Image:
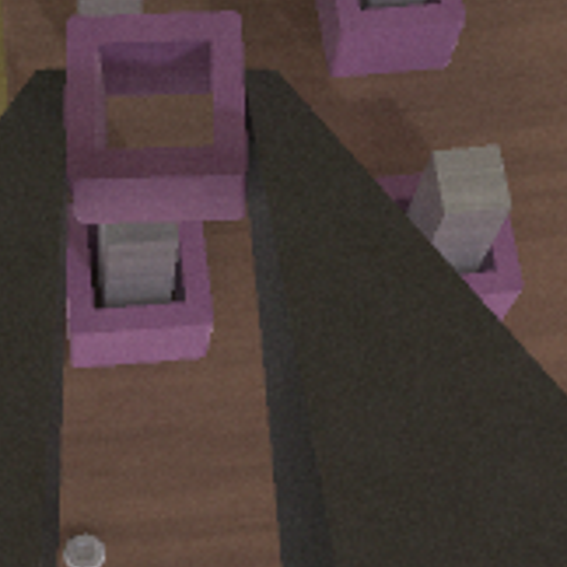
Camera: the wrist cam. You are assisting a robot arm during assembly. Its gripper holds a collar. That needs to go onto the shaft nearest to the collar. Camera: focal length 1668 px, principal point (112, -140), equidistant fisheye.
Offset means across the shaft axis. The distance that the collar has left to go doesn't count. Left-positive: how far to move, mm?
2 mm
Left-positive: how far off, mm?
-2 mm
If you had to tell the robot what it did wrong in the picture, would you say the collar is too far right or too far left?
I'd say it's too far right.
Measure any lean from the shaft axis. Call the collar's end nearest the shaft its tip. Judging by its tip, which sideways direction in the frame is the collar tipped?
Right
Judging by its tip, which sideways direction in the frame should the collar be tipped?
Left
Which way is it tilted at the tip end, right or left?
right
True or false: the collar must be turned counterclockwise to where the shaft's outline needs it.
True
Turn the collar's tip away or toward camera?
toward
